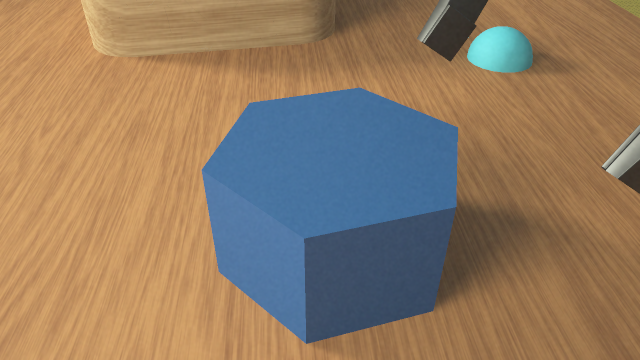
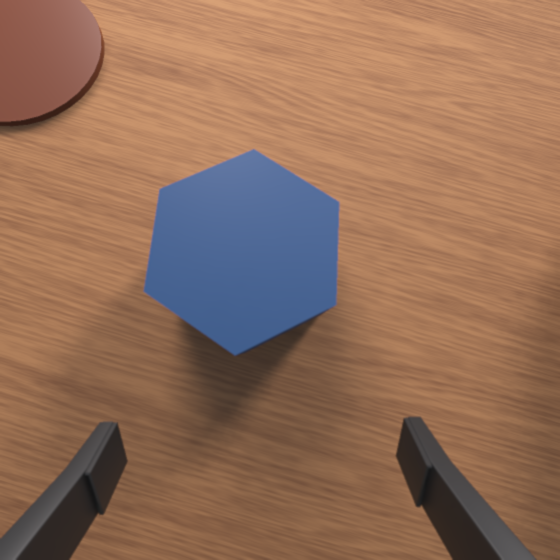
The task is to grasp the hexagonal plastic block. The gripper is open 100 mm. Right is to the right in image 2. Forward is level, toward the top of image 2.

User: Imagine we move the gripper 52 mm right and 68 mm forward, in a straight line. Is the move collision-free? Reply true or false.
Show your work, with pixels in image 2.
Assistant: Path of the gripper's tip: (262, 439) to (391, 258)
Height above the table: 43 mm to 43 mm
After 46 mm, a finger hits the hexagonal plastic block at (204, 333).
Answer: false

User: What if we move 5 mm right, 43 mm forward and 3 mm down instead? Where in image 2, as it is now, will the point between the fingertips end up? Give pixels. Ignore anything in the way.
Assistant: (277, 320)

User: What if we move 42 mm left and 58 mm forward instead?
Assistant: (158, 280)
